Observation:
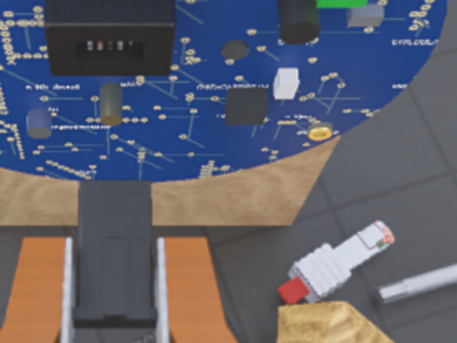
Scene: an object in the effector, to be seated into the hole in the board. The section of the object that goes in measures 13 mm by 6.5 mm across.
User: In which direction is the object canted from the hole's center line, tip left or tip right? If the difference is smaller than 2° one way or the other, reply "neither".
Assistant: neither
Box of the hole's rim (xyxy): [75, 42, 144, 62]
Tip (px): (115, 186)
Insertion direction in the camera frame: [0.00, -0.94, 0.33]
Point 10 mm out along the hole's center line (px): (110, 97)
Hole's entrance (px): (110, 52)
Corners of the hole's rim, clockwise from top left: (75, 42), (144, 42), (143, 62), (77, 62)
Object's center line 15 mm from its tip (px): (115, 265)
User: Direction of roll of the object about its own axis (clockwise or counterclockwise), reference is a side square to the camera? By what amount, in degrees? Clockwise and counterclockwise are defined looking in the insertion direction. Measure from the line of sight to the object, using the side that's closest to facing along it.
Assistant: 0°
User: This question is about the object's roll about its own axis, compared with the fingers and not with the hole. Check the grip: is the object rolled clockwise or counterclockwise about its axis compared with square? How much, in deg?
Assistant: 0°
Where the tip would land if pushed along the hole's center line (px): (115, 43)
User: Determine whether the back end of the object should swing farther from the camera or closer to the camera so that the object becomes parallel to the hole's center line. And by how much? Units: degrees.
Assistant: 0°
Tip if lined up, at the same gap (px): (109, 193)
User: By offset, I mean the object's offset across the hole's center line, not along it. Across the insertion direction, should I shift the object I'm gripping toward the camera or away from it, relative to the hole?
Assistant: I should shift it away from the camera.
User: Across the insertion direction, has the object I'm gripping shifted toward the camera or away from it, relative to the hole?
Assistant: It has shifted toward the camera.
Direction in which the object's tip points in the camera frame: [0.00, -0.94, 0.33]
